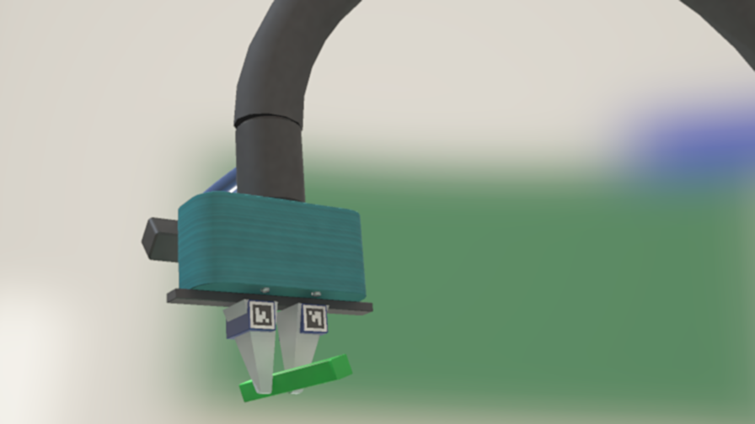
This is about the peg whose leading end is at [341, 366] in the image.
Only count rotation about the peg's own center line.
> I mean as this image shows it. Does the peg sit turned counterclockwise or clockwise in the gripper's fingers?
Counterclockwise
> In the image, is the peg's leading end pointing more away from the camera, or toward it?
Toward
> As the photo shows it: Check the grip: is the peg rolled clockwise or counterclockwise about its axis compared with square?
Counterclockwise
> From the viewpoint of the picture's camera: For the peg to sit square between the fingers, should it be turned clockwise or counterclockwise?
Clockwise
